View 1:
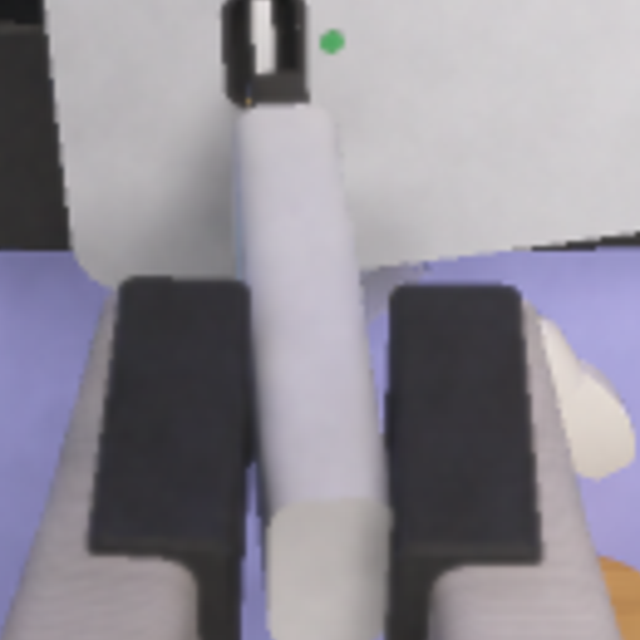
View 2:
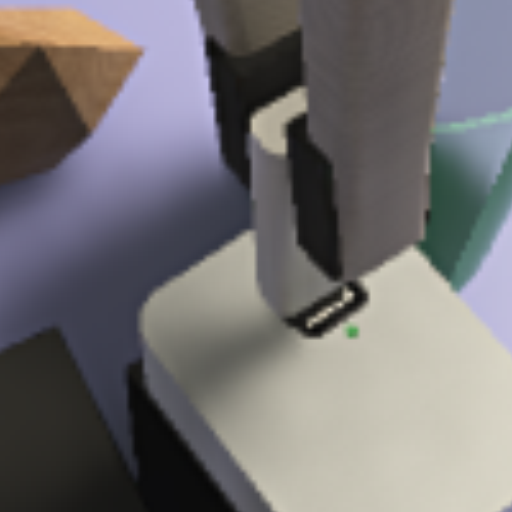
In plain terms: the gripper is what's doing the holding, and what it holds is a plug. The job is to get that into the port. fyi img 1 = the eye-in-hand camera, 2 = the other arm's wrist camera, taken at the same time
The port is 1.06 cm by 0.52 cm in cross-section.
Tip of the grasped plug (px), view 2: [311, 302]
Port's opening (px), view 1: [264, 47]
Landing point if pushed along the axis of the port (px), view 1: [268, 83]
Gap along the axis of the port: 5.1 mm
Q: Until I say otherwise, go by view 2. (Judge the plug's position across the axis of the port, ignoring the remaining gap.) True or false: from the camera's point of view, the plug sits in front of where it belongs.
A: True
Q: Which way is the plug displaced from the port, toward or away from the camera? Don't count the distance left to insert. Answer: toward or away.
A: toward
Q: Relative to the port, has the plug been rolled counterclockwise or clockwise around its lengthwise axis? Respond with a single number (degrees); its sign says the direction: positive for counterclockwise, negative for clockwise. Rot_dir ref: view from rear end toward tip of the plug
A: -2
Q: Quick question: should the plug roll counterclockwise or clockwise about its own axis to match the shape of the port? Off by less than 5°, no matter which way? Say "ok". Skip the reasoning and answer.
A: ok
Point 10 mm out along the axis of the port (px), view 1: [283, 123]
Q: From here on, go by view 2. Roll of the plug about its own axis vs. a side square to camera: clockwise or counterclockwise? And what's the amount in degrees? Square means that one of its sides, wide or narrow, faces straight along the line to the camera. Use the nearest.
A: Counterclockwise, 35°
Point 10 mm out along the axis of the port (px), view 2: [332, 273]
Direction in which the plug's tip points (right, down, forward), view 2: [0.00, 0.64, 0.77]
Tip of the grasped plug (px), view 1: [277, 121]
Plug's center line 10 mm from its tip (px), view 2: [311, 266]
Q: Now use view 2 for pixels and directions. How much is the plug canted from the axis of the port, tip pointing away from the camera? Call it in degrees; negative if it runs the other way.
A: -3
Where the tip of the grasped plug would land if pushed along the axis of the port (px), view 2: [310, 318]
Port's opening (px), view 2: [328, 305]
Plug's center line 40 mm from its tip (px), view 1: [320, 500]
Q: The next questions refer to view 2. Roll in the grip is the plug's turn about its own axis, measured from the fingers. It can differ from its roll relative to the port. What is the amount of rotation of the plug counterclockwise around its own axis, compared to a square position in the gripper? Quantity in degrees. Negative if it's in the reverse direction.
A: 0
